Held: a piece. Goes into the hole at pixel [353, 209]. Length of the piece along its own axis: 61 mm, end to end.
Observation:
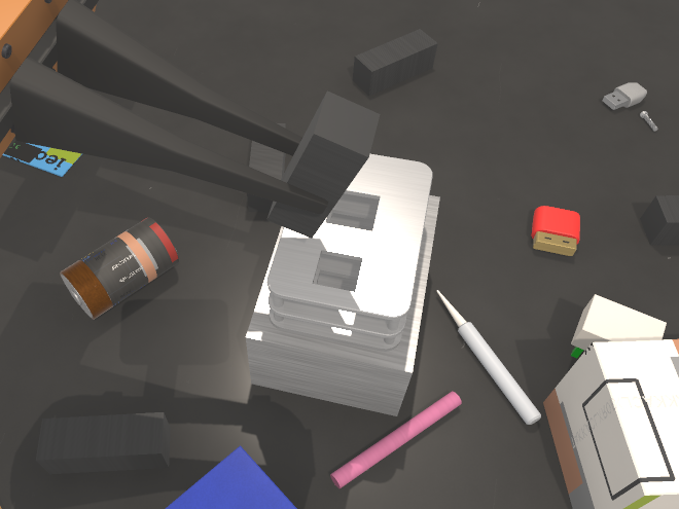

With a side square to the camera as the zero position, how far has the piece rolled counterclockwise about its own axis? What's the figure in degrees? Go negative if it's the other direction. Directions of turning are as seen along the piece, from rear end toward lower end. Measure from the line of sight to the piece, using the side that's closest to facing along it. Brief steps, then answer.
Across its lower end, its midline runs from (273, 200) to (317, 219)
Square to the camera, that would run from (274, 197) to (315, 222)
So it's rolled about 11° counterclockwise
Answer: 11

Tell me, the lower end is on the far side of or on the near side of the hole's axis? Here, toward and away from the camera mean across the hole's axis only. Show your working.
Lower end at (295, 210), hole at (353, 209)
Gap along the axis ≈ 19.4 mm
Pushed straight in, it lands at (295, 237)
Its miss has a component of 31.5 px to the near side
Scale that way ≈ 1.61 px/mm
Offset = 31.5 / 1.61 = 19.6 mm
Answer: near side

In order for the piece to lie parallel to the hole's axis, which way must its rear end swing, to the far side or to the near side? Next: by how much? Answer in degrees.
far side, 8°
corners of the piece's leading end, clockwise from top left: (279, 182), (322, 200), (311, 238), (266, 220)
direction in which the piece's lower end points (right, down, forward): [-0.29, 0.38, 0.88]
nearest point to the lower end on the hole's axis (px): (356, 181)
